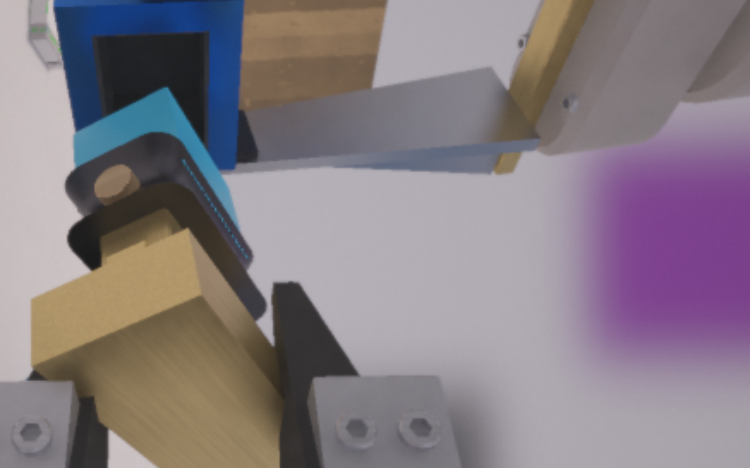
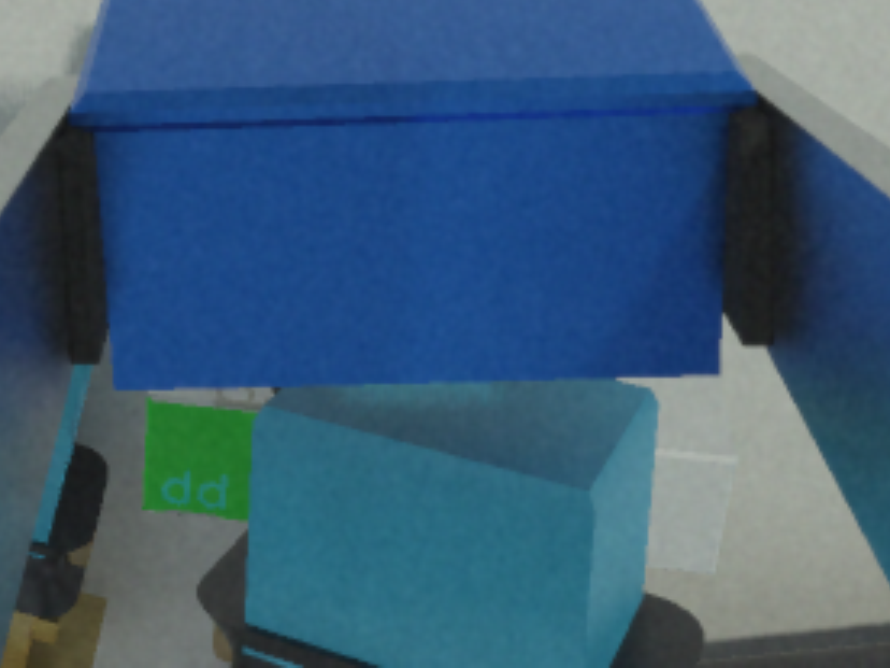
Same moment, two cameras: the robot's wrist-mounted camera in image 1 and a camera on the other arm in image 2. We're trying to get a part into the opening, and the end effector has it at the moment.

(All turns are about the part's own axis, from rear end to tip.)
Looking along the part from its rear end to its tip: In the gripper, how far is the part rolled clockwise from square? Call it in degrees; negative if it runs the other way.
-25.0
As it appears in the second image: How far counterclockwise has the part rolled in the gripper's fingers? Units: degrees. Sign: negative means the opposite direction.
-25.0
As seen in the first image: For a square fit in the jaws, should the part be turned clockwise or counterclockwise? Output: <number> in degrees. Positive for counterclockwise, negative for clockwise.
-25.0
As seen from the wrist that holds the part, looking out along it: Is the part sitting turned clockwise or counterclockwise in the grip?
Counterclockwise
